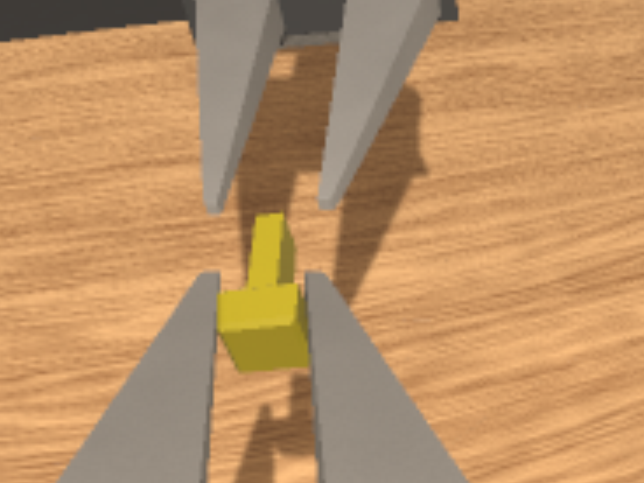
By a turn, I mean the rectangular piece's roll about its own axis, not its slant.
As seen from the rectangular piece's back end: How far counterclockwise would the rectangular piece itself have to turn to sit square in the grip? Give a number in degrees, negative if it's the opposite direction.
-16

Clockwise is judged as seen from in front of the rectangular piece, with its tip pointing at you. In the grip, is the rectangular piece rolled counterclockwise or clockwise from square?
Clockwise
